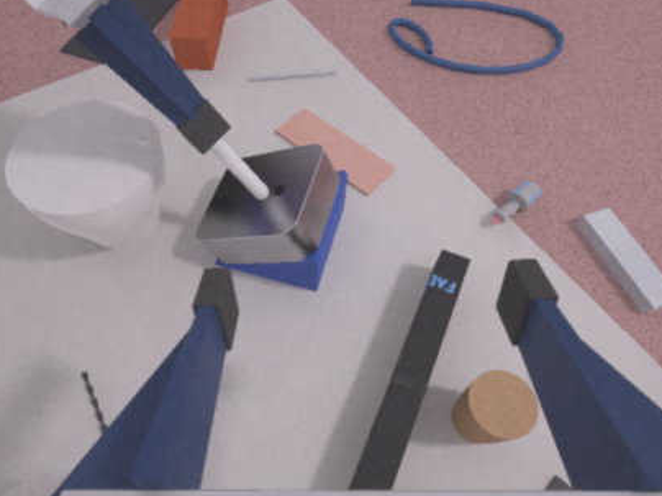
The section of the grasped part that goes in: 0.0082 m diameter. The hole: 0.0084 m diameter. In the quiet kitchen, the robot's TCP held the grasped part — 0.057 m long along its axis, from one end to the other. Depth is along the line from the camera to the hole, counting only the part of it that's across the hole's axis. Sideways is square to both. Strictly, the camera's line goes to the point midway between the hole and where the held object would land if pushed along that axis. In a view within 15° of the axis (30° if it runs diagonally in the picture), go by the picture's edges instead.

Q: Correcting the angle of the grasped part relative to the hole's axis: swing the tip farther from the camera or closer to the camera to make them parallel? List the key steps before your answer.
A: If it were straight, the grasped part would be seen about 56° from end-on
It's seen about 68° from end-on
Its rear end leans 68 - 56 = 12° farther from the camera, so its tip points closer to the camera
=> Farther

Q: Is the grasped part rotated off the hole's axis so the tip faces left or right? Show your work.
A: Tip at [265, 196]
30 mm back along its center line: [228, 157]
If it were straight, that would be at [234, 157]
The difference has a component of 4.9 px left
At about 1.94 px/mm, that's 4.9 / 1.94 = 2.5 mm
Its rear end leans asin(2.5 / 30) = 5° that way, so its tip points right
=> Right

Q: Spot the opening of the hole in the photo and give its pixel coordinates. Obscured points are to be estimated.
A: [278, 190]

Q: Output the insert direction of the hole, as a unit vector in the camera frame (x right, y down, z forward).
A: [0.46, 0.52, 0.72]

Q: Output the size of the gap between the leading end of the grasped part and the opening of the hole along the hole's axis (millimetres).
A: 0.3

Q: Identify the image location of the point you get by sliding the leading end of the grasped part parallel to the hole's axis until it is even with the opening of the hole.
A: [266, 197]

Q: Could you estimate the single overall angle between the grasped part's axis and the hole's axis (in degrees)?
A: 13
